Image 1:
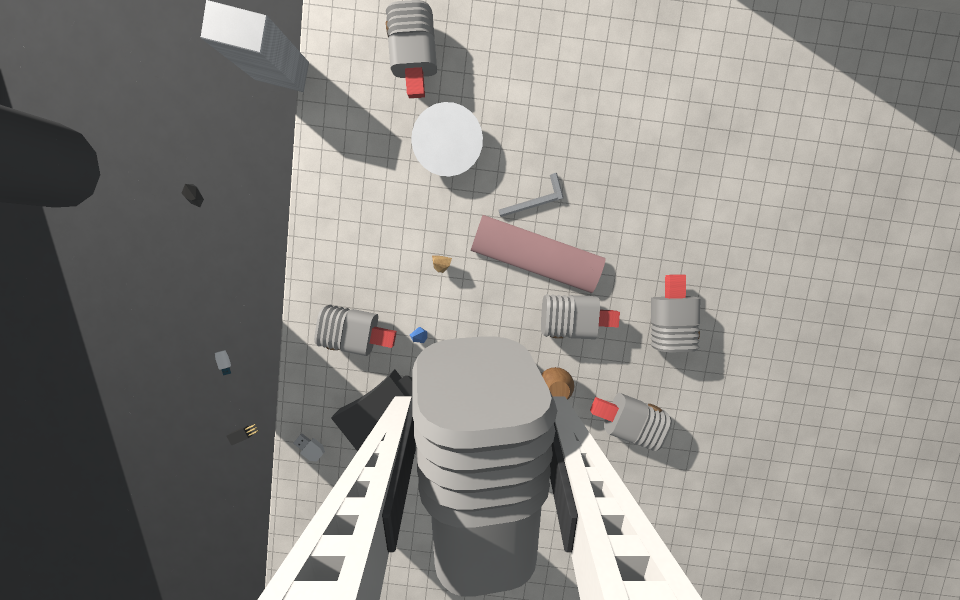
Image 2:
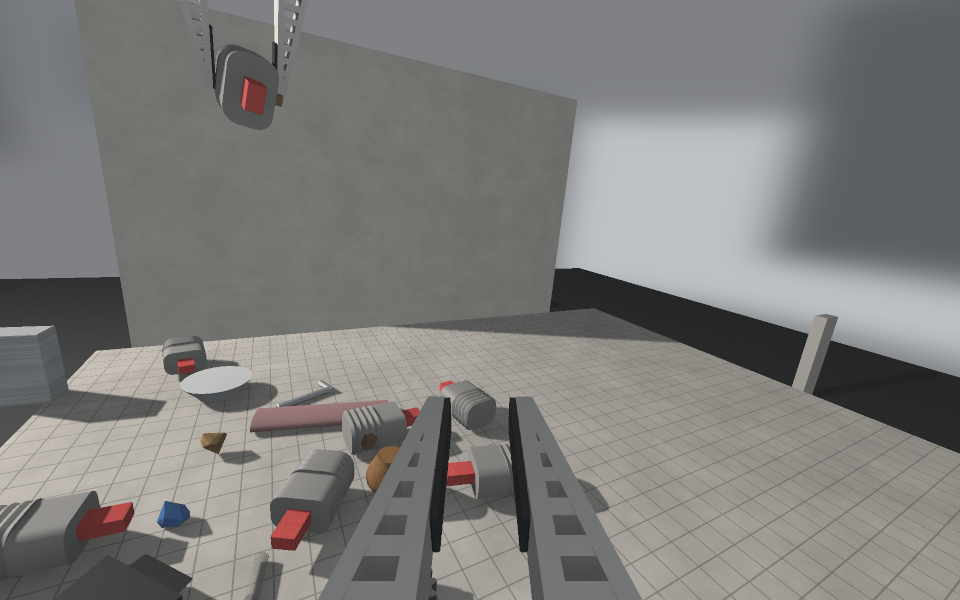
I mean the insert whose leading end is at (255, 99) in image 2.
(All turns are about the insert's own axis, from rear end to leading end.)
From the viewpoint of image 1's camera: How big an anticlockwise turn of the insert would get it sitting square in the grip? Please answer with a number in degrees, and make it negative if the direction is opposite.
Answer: -9
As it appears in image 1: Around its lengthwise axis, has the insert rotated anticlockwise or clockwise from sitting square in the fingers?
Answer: anticlockwise
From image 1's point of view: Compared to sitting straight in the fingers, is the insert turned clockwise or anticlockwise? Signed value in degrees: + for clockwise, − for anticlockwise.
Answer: -9
